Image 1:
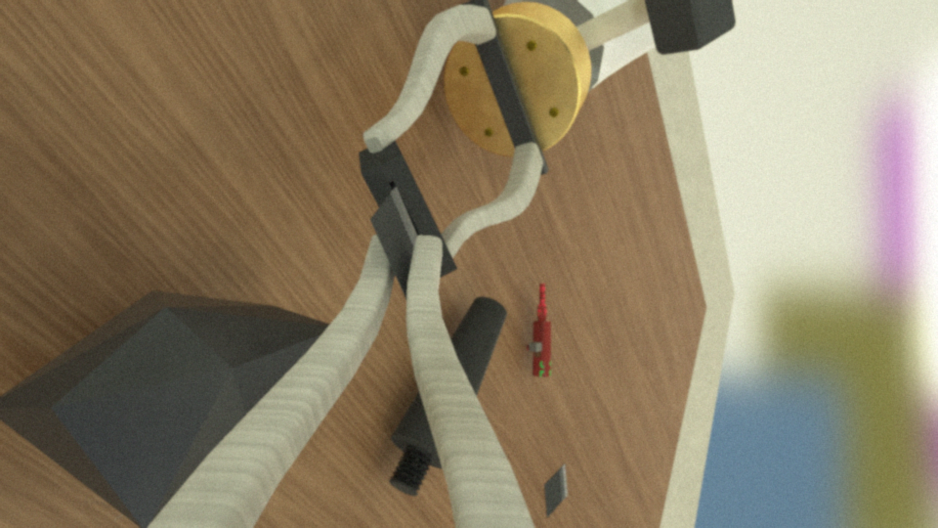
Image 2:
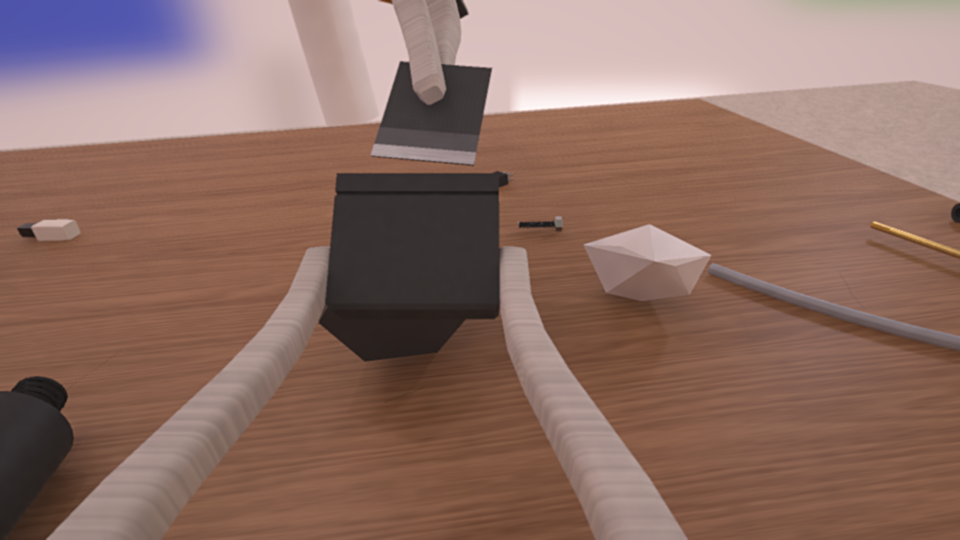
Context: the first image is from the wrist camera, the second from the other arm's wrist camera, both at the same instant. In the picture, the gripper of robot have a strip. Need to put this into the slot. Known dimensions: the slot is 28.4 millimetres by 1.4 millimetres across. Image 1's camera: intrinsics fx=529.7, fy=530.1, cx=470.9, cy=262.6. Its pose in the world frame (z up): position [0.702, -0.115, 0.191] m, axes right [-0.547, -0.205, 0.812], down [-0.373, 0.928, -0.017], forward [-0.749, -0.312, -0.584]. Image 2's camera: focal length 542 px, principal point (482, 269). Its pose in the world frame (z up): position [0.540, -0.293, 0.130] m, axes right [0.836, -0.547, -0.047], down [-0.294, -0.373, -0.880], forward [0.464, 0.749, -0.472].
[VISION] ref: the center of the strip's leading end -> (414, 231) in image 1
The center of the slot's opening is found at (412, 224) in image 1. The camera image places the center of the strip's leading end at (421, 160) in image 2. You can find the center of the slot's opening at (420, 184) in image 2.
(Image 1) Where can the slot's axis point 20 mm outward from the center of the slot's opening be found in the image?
(420, 247)
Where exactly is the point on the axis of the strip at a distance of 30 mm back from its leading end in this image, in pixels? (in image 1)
(399, 266)
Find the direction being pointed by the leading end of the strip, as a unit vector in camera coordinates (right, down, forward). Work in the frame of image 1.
[0.01, -0.33, 0.95]
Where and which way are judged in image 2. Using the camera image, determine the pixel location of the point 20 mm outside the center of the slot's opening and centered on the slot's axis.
(423, 117)
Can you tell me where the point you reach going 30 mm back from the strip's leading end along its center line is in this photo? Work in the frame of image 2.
(442, 79)
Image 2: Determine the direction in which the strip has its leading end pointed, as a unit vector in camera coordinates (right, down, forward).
[-0.14, 0.87, -0.47]
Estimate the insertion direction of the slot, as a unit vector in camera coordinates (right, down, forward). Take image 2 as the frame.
[0.00, 0.95, -0.31]
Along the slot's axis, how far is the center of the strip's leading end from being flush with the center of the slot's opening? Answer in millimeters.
7.0 mm
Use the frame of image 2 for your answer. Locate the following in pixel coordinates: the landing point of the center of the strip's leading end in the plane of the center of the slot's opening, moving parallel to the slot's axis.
(420, 184)
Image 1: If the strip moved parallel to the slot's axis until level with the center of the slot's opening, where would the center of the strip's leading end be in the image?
(411, 224)
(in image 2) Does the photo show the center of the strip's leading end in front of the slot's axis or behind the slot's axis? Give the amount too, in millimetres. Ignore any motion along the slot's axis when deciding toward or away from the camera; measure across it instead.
Behind, 0.1 mm
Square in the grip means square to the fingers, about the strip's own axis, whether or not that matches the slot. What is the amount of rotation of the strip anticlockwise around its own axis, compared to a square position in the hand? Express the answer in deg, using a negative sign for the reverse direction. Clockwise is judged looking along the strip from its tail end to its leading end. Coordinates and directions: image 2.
+23
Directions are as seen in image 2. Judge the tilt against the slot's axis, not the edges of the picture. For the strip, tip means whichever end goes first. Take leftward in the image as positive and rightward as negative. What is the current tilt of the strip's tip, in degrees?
9°
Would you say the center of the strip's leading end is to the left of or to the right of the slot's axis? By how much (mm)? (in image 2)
Right, 0.1 mm
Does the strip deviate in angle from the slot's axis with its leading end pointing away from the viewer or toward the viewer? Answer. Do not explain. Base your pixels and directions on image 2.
Toward
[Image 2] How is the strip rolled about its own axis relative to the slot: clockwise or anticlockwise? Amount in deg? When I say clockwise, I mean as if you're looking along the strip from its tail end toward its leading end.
Clockwise, 3°
